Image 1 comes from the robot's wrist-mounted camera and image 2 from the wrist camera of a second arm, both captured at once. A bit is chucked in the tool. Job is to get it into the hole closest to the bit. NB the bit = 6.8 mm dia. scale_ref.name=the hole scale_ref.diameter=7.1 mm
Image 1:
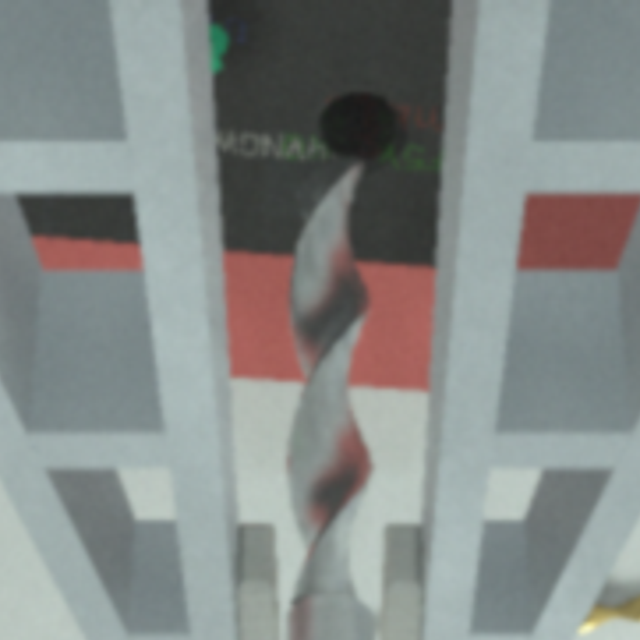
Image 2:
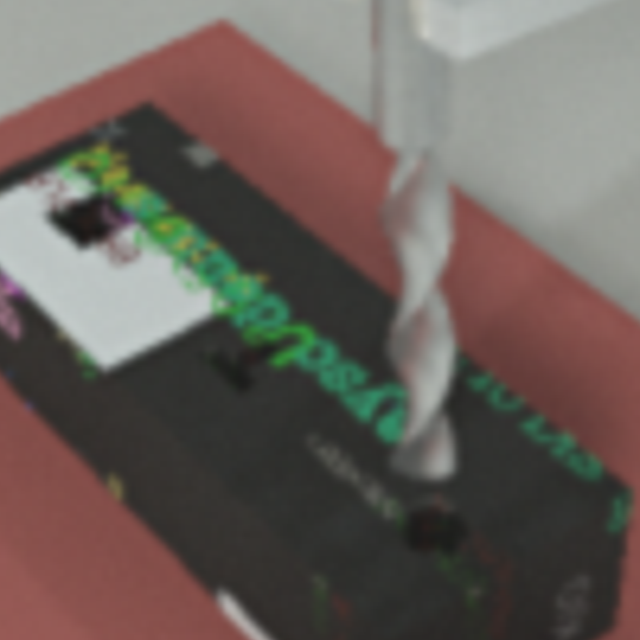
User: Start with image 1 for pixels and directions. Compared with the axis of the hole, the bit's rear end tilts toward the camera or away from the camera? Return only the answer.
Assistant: away

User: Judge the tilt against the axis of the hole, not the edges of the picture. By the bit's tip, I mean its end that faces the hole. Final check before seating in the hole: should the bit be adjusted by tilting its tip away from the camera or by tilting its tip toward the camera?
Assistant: It should be adjusted by tilting its tip 2.2° away from the camera.

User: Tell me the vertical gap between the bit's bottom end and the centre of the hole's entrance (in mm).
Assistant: 7 mm

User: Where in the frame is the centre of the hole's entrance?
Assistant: (358, 132)

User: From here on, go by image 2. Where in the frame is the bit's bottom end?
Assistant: (422, 466)

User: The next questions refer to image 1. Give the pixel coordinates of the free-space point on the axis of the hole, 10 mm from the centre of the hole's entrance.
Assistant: (360, 215)

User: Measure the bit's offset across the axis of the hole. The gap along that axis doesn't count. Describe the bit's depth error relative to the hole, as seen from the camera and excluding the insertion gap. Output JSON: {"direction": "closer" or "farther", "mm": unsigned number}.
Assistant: {"direction": "closer", "mm": 1}

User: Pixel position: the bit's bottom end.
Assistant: (329, 180)

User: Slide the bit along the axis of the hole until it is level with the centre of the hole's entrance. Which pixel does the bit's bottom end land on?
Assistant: (329, 125)

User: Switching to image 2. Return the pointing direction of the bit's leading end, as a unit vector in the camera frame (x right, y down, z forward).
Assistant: [0.10, 0.71, 0.70]

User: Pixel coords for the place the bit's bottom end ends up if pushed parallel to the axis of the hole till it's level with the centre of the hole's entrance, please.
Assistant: (421, 509)

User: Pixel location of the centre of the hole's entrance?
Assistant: (433, 525)

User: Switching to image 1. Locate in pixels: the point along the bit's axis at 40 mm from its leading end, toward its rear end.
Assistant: (329, 565)

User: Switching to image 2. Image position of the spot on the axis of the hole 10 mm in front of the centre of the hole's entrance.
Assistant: (435, 460)

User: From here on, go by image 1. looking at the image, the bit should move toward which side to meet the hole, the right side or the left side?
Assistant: the right side

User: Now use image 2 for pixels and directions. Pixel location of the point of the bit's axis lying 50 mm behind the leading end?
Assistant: (412, 84)

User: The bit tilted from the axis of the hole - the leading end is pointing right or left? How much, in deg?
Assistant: right, 1.9 degrees

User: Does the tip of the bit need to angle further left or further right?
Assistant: Further left
